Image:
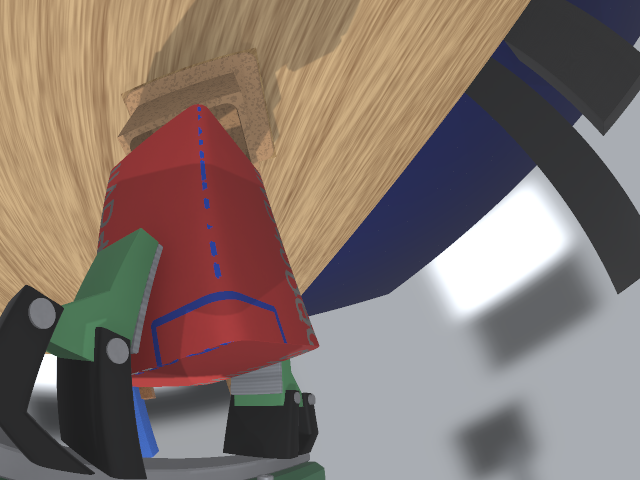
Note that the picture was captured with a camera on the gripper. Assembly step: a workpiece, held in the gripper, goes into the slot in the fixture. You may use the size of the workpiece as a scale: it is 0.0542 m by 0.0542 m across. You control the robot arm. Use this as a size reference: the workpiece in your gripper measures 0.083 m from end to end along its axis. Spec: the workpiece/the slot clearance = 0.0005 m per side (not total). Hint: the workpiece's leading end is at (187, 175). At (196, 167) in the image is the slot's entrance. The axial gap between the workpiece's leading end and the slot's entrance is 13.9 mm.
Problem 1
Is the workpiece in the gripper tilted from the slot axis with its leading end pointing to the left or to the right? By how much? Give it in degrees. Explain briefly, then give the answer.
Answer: Leading end at (187, 175)
50 mm back along its center line: (196, 274)
If it were straight, that would be at (185, 260)
The difference has a component of 9.6 px to the right
At about 2.92 px/mm, that's 9.6 / 2.92 = 3.3 mm
Its tail end leans asin(3.3 / 50) = 4° that way, so its leading end points to the left
Answer: 4° left

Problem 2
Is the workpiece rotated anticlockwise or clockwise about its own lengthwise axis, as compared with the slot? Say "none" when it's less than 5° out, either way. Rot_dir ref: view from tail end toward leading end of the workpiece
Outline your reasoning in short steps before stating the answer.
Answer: Across its leading end, its midline runs from (146, 204) to (236, 144)
Matched to the slot, that would run from (136, 194) to (243, 156)
So it's rolled about 17° anticlockwise
Answer: Anticlockwise

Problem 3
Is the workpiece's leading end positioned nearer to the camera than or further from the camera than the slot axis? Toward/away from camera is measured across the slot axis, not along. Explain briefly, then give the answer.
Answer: Leading end at (187, 175), slot at (196, 167)
Gap along the axis ≈ 13.9 mm
Pushed straight in, it lands at (188, 160)
Its miss has a component of 6.6 px nearer to the camera
Scale that way ≈ 1.74 px/mm
Offset = 6.6 / 1.74 = 3.8 mm
Answer: Nearer

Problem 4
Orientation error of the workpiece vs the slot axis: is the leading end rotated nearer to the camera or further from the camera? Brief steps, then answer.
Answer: Leading end at (187, 175)
50 mm back along its center line: (196, 274)
If it were straight, that would be at (185, 260)
The difference has a component of 16.9 px further from the camera
At about 1.93 px/mm, that's 16.9 / 1.93 = 8.8 mm
Its tail end leans asin(8.8 / 50) = 10° that way, so its leading end points nearer to the camera
Answer: Nearer
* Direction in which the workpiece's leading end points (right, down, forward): [-0.35, -0.80, 0.48]
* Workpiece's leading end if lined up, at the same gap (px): (196, 182)
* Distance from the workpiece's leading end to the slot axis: 5.9 mm
